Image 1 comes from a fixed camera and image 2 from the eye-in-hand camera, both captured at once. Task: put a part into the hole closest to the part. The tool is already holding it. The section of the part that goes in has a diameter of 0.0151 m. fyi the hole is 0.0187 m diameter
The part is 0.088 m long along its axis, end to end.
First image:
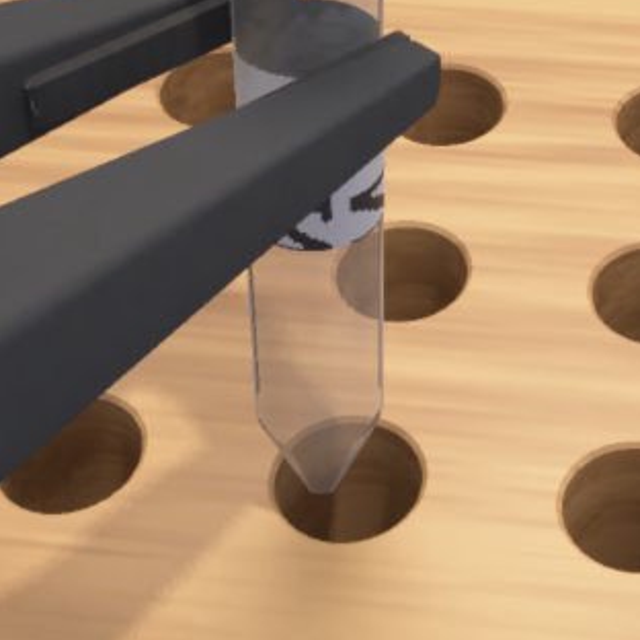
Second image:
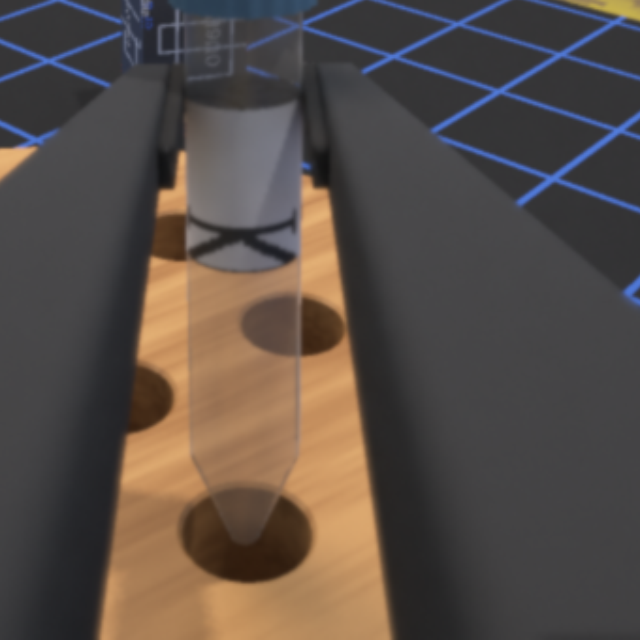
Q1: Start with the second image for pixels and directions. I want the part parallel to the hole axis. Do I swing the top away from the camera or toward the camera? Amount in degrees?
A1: toward, 7°

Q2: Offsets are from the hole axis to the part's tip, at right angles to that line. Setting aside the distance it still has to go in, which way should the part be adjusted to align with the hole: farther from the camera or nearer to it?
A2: Farther

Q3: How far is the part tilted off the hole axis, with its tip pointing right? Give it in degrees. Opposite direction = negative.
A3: +1
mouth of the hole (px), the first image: (348, 477)
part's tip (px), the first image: (322, 482)
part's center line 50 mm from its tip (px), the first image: (312, 157)
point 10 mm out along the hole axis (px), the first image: (340, 427)
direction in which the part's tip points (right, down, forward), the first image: [-0.06, 0.80, 0.60]
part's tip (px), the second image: (244, 535)
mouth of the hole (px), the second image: (247, 529)
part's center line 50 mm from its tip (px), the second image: (243, 200)
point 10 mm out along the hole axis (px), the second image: (248, 472)
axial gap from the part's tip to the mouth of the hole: 2.2 mm
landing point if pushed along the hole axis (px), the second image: (244, 548)
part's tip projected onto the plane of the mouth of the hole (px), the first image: (323, 493)

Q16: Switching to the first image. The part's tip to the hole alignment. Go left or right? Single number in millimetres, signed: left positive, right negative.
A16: -3.3

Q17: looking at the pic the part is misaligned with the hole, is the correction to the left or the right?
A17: to the right
